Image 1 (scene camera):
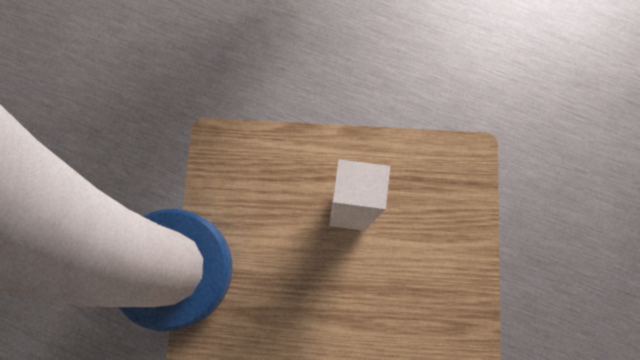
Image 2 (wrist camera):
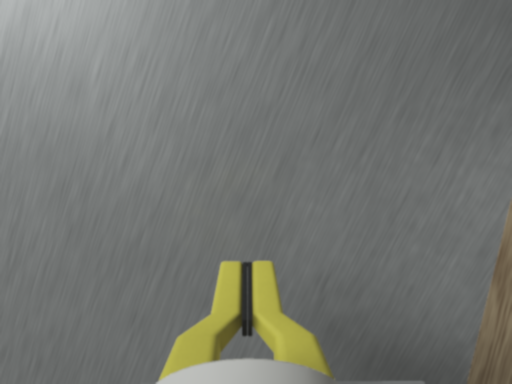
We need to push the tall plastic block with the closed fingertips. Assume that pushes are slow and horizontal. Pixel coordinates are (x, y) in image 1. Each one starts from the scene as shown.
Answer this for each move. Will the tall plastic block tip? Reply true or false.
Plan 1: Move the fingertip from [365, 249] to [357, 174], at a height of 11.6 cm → true
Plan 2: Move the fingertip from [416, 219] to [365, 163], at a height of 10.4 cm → true
